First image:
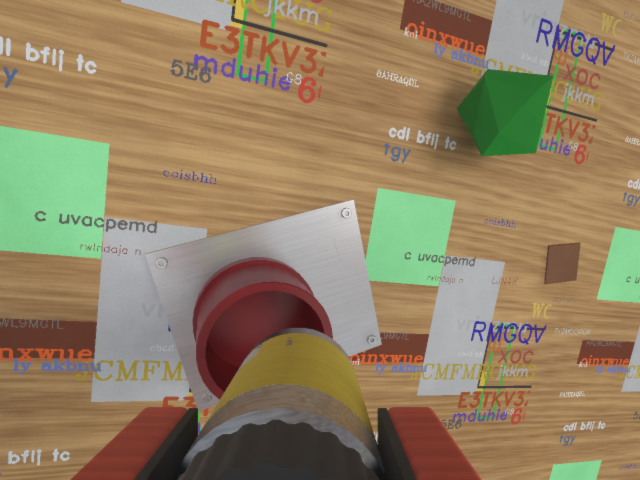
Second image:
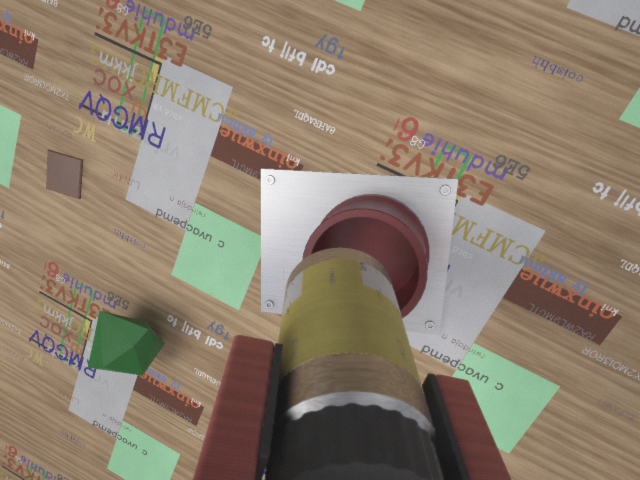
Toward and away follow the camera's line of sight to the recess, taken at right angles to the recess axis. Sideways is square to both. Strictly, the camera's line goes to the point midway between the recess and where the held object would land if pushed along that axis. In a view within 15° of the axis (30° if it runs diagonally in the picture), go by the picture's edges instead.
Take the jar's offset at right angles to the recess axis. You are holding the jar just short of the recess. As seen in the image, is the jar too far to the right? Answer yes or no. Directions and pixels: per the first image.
Yes
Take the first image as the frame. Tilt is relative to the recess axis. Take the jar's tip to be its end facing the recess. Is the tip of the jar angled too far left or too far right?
Too far right
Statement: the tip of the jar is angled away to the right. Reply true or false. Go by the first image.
true
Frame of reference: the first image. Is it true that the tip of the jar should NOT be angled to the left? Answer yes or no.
no
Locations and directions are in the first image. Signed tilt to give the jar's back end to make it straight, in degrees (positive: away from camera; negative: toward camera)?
+15.4°
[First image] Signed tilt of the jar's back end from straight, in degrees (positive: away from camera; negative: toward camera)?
-15.4°
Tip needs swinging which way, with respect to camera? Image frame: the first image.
Toward the camera.
